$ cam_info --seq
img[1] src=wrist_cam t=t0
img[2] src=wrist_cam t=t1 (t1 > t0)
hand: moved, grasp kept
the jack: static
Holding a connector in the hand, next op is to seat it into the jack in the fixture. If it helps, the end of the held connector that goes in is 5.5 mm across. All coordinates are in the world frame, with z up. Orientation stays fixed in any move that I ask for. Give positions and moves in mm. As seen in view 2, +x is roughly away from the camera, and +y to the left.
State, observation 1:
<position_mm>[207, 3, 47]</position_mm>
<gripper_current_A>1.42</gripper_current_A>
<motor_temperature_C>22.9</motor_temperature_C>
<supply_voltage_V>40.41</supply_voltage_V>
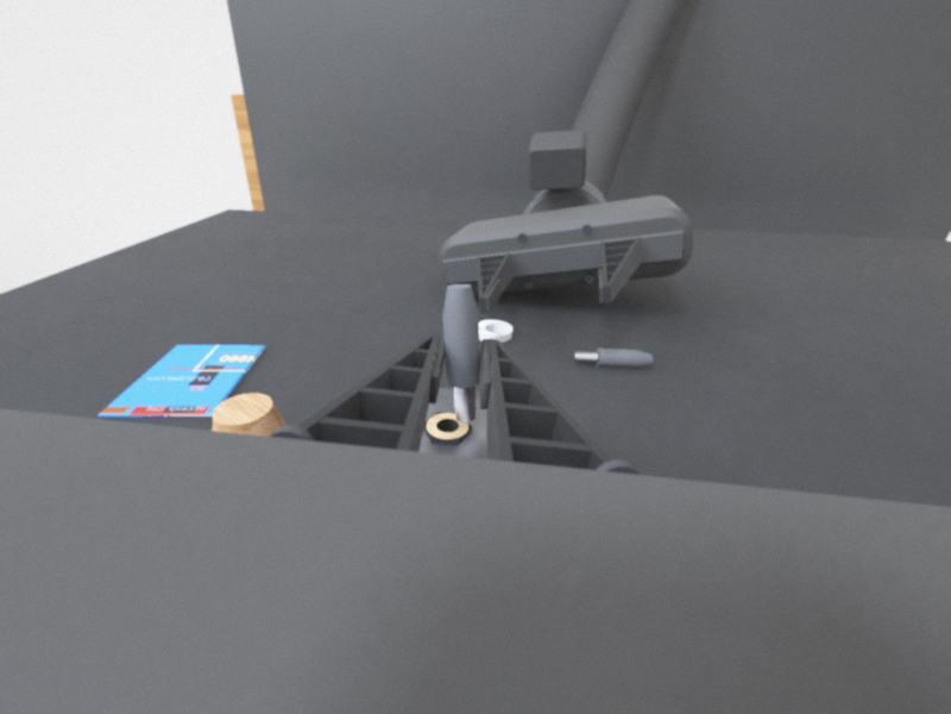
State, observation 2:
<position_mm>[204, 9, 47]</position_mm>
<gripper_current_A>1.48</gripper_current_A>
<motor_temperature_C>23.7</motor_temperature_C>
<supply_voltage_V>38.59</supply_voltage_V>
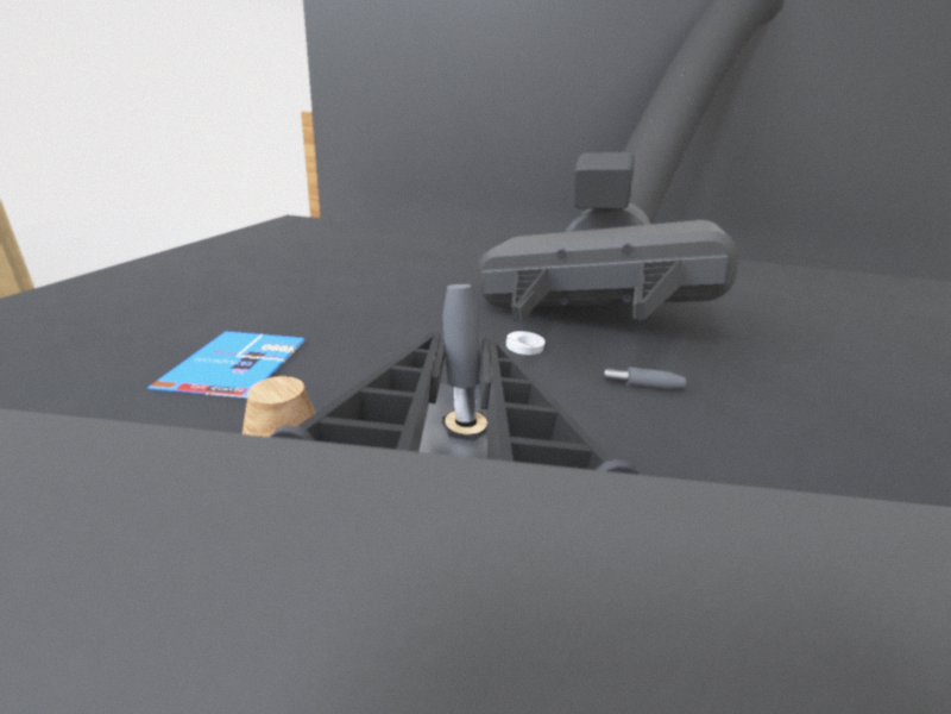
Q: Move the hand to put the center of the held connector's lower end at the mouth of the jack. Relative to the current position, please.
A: [0, 0, 0]
